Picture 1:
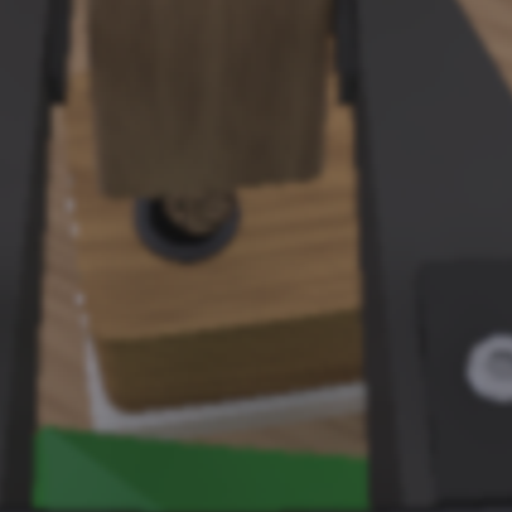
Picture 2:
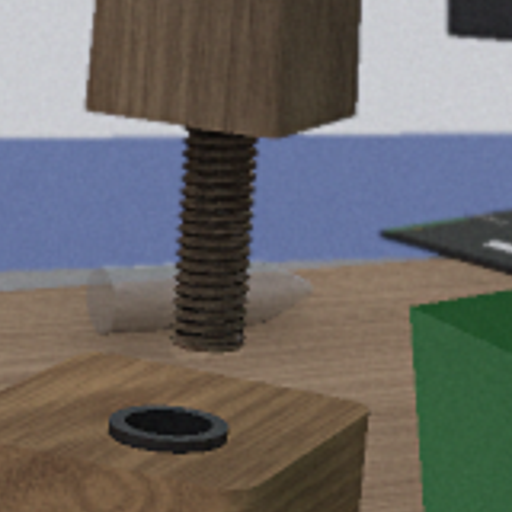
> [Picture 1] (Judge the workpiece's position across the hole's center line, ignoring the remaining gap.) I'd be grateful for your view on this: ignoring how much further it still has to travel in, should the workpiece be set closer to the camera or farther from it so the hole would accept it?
farther
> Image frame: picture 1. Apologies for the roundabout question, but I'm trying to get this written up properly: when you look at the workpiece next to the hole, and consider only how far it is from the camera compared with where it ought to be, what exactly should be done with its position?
Move it farther from the camera
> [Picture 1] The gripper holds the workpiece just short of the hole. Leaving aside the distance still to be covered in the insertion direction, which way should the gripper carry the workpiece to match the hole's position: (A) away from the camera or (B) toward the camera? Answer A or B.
A
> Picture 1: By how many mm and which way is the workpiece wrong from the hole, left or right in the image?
2 mm right
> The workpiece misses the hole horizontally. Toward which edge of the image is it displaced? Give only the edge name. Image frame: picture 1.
right
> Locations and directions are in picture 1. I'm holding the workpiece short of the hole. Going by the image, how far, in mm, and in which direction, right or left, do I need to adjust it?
2 mm, left
